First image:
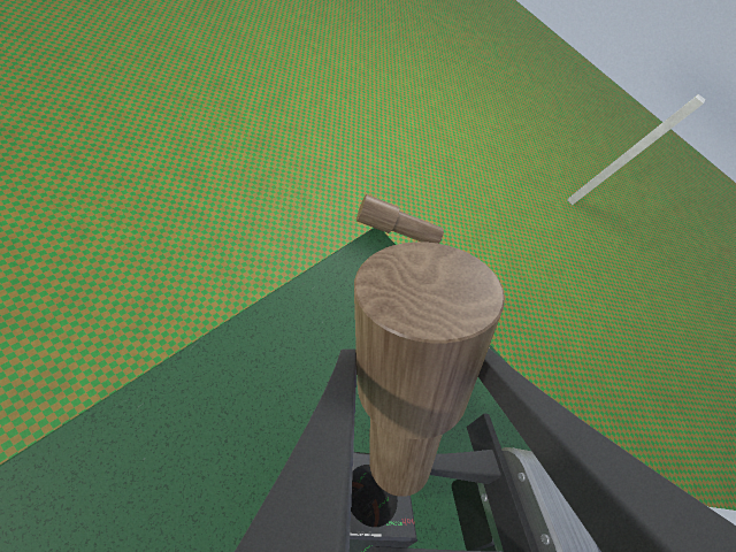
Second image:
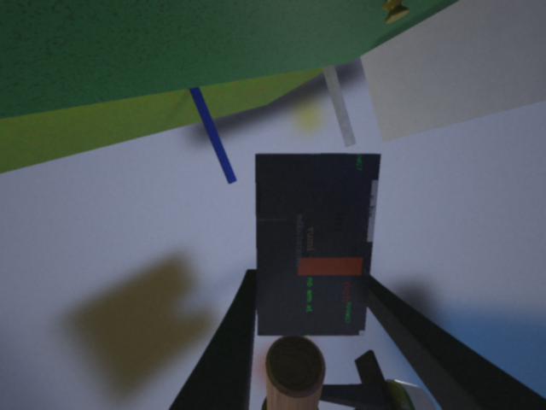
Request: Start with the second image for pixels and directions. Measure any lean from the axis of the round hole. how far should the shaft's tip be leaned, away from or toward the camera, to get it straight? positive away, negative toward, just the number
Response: +21°

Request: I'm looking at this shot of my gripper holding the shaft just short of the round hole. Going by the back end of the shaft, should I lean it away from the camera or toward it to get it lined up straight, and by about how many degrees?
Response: Toward the camera, 21°

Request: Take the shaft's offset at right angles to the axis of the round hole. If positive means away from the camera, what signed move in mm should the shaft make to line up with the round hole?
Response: +4 mm

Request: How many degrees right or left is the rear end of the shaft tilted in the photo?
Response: 2° left.

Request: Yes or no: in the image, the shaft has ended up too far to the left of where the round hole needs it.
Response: Yes
